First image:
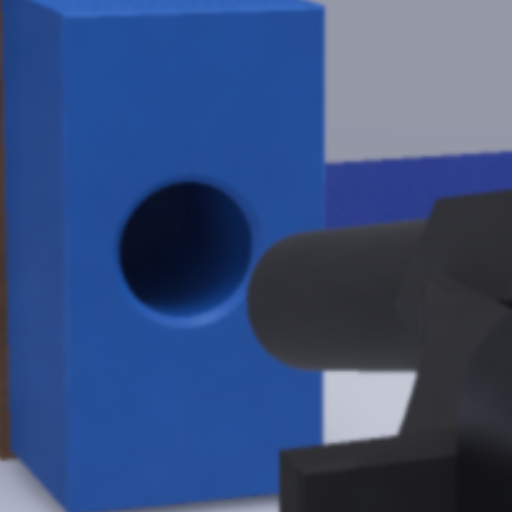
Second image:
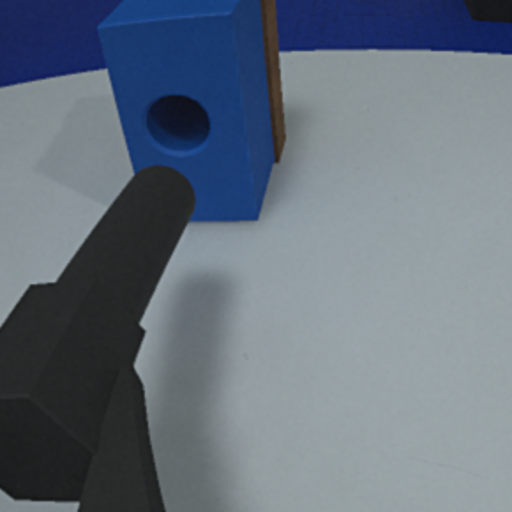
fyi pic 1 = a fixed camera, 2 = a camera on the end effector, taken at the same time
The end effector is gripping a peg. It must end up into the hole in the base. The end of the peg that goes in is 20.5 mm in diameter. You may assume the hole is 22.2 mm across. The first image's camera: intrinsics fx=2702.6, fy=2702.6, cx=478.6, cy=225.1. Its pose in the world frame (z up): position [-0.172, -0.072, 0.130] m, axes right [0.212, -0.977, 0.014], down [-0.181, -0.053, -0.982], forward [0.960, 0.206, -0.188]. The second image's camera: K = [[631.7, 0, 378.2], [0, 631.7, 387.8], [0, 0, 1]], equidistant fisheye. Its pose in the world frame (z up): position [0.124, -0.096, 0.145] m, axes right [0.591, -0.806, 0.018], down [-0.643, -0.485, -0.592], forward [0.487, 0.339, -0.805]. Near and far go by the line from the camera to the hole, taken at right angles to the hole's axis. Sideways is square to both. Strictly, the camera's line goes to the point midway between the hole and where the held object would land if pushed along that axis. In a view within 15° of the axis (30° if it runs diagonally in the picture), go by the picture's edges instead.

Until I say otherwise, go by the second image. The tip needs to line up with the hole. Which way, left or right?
Left
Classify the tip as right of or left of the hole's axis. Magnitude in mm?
Right, 5.6 mm
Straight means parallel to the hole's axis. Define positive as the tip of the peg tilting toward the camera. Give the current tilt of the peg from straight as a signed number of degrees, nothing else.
-12.1
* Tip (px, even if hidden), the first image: [307, 301]
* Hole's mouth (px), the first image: [188, 251]
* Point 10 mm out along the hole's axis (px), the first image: [207, 263]
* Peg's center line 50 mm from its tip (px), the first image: [446, 295]
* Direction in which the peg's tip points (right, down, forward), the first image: [-0.42, 0.04, 0.91]
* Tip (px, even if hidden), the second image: [162, 196]
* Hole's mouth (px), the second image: [176, 125]
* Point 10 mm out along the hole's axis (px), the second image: [168, 141]
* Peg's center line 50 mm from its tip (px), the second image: [104, 290]
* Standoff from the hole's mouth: 39.3 mm
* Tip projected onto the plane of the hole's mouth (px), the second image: [195, 125]
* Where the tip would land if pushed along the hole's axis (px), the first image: [227, 251]
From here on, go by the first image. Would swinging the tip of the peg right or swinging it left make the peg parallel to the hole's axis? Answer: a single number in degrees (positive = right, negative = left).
2.9
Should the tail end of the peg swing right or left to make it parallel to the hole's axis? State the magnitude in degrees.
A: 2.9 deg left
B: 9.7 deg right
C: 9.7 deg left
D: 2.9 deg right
A
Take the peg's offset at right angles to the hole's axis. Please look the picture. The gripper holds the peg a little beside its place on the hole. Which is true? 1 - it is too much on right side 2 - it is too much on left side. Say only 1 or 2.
1
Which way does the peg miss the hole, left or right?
right
